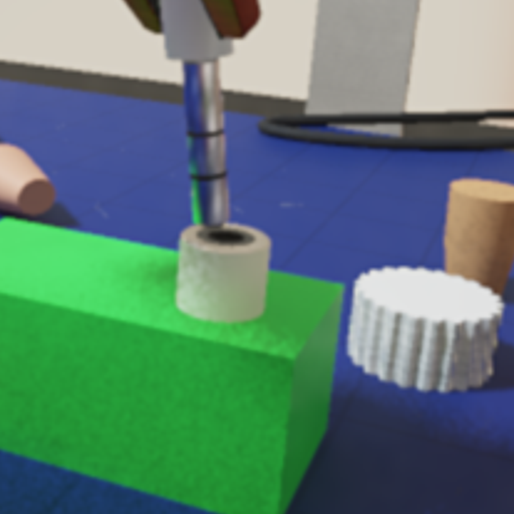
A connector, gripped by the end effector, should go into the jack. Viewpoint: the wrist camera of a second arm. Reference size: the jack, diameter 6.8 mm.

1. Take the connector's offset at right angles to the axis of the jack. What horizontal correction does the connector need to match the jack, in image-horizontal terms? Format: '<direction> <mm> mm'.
right 2.6 mm
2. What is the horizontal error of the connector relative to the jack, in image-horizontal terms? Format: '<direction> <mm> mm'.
left 2.6 mm
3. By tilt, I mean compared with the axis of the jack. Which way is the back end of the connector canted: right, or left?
It's canted left.
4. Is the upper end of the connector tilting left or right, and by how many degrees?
Left, 8 degrees
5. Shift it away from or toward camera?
Away
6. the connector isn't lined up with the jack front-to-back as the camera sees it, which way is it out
forward, toward the camera
